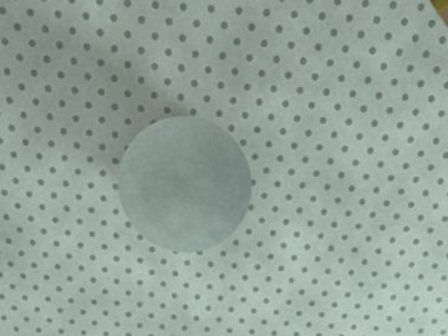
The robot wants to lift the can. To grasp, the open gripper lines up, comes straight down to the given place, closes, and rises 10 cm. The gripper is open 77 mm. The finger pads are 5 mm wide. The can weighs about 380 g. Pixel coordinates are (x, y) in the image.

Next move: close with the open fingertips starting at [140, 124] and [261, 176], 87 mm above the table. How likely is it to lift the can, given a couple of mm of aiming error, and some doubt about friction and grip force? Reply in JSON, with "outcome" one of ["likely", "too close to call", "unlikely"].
{"outcome": "too close to call"}
